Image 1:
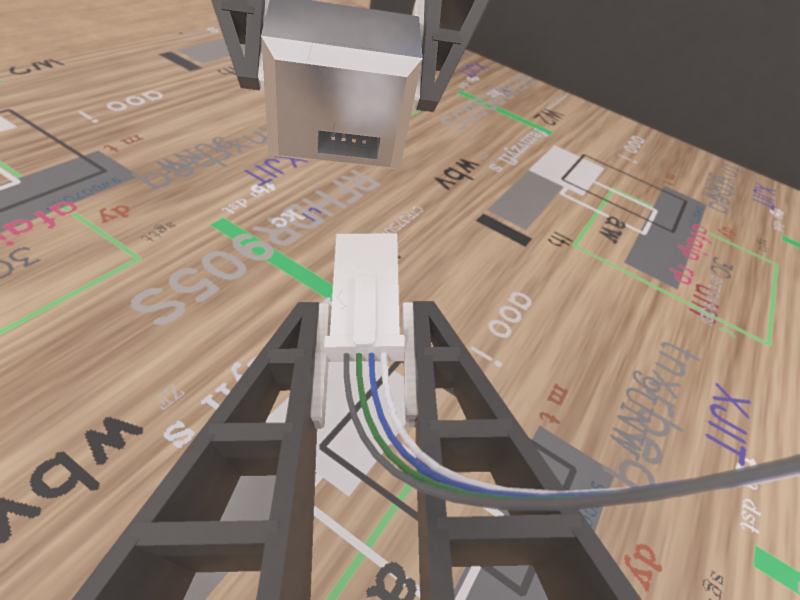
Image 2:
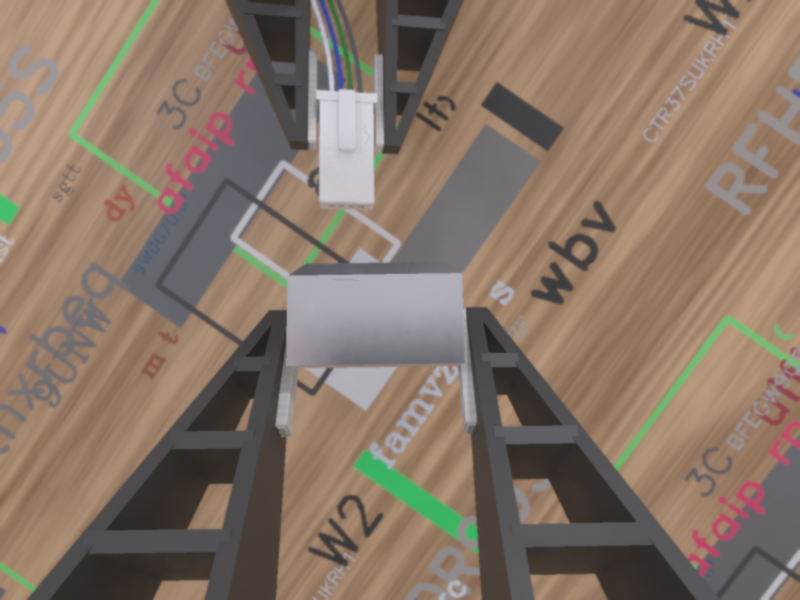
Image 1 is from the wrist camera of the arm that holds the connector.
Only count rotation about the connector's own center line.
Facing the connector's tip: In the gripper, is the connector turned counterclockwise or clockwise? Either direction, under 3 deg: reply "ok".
ok

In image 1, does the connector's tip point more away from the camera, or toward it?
away
